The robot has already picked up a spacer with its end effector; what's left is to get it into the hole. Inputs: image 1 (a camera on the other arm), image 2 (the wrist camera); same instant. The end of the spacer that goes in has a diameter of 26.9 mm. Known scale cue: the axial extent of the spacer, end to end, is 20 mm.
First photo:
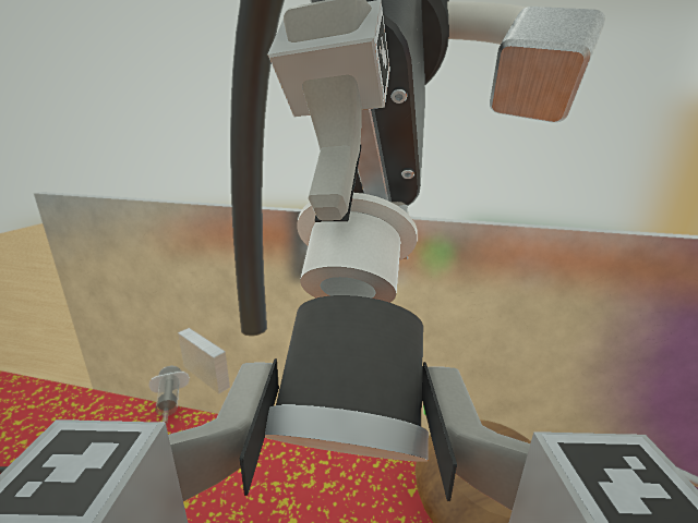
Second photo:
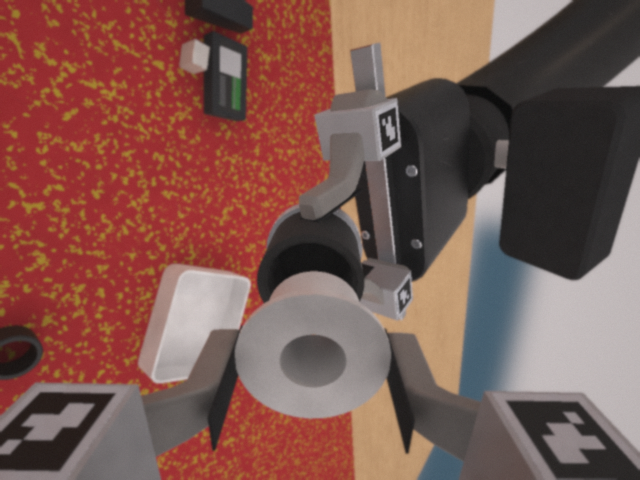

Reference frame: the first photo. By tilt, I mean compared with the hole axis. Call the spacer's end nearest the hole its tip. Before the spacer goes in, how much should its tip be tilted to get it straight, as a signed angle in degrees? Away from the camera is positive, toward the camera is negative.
-2°

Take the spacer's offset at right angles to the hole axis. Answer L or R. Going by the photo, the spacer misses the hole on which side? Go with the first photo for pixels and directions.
L

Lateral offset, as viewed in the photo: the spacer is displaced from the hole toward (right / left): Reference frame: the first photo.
Left

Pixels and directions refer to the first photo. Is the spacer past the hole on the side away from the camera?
No
